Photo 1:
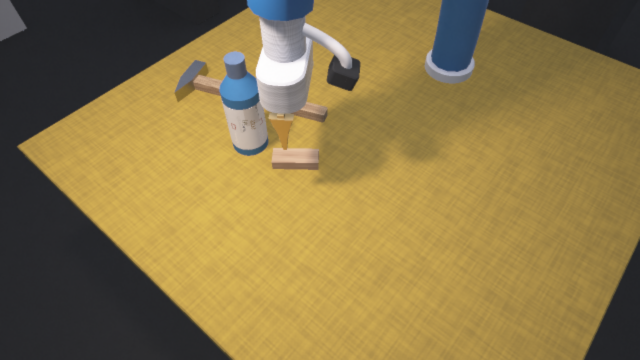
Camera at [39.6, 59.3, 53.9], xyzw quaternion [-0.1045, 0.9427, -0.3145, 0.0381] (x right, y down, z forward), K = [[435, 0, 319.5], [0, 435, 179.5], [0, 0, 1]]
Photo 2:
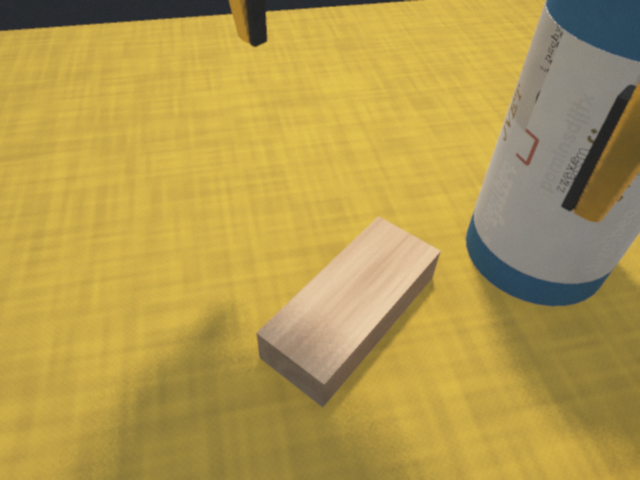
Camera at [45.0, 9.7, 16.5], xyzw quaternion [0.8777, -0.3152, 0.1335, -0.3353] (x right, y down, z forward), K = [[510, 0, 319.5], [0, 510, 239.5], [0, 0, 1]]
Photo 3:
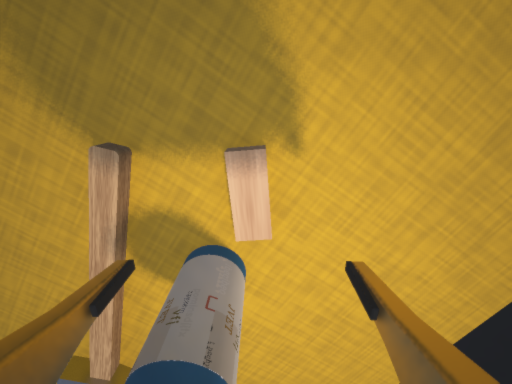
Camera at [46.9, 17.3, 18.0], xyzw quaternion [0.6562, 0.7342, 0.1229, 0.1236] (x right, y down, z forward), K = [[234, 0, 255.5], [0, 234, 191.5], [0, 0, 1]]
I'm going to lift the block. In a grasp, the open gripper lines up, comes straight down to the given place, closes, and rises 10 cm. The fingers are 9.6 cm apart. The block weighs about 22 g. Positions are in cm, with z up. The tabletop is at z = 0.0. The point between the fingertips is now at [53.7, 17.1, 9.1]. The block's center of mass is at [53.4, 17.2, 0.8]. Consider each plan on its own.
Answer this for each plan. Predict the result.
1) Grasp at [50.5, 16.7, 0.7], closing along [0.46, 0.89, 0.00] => It slips out as the fingers close.
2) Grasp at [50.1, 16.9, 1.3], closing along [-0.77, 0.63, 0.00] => It slips out as the fingers close.
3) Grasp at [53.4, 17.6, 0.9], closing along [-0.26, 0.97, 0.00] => It's held firmly, and lifts cleanly.
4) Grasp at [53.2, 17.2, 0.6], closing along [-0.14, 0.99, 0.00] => It's held firmly, and lifts cleanly.
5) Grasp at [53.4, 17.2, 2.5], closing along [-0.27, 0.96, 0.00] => The fingers miss it, and close on air.
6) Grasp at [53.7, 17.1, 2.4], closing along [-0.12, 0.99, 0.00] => The fingers miss it, and close on air.
